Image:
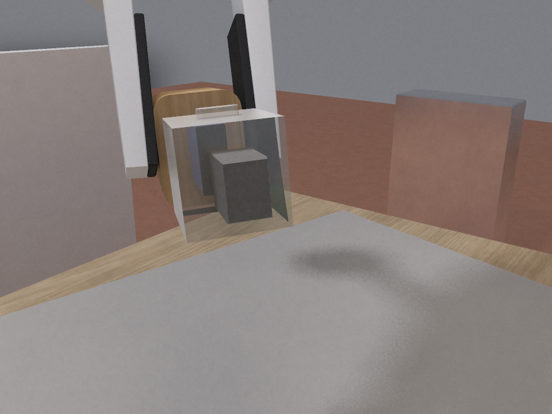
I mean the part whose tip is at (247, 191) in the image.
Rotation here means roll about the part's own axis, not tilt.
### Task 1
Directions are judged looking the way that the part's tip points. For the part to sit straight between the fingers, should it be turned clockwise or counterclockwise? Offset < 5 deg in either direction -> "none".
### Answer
none

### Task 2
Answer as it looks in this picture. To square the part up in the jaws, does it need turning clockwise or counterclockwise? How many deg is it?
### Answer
Clockwise, 3.7 deg
